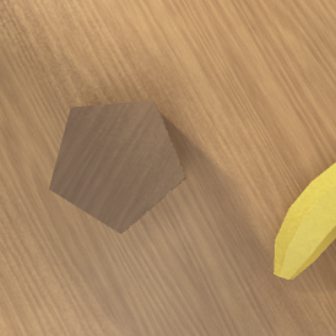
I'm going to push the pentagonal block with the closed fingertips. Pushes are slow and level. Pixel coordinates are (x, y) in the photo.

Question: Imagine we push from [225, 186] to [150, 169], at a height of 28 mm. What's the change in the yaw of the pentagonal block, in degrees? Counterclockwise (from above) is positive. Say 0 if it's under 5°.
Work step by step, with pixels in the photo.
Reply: In the photo, it goes mostly left.
The center of mass is at [121, 162].
The push's line passes through the center of mass.
Pushing left, through the center of mass, slides it with almost no turn.
Answer: 0
